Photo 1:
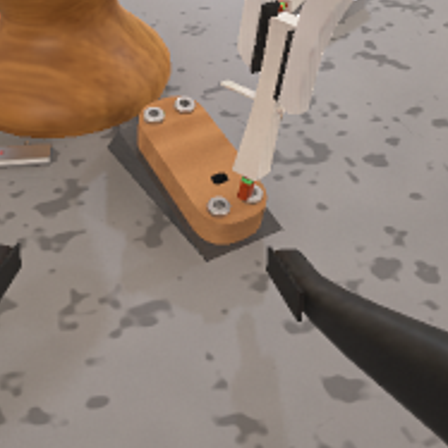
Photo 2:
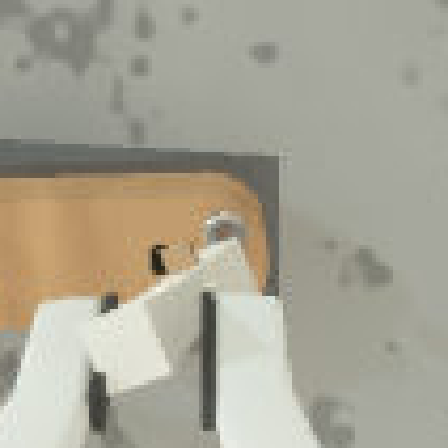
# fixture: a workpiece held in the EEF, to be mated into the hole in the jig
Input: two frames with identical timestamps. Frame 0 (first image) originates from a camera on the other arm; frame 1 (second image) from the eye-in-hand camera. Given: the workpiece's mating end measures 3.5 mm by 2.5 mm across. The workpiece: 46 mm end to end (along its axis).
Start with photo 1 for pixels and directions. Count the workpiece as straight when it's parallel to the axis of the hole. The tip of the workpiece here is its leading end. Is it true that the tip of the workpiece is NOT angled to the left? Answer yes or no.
no
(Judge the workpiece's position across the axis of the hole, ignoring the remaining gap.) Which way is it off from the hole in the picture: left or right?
Right
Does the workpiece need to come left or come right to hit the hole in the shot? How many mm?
Left, 6.7 mm
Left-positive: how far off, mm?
-6.7 mm
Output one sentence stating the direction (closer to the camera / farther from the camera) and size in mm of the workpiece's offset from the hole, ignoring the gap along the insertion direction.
The workpiece is 6.8 mm closer to the camera.
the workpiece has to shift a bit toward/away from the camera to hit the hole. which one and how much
away, 6.8 mm
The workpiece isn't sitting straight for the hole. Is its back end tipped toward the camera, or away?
Away
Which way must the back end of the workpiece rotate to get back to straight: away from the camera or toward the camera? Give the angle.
Toward the camera, 20°
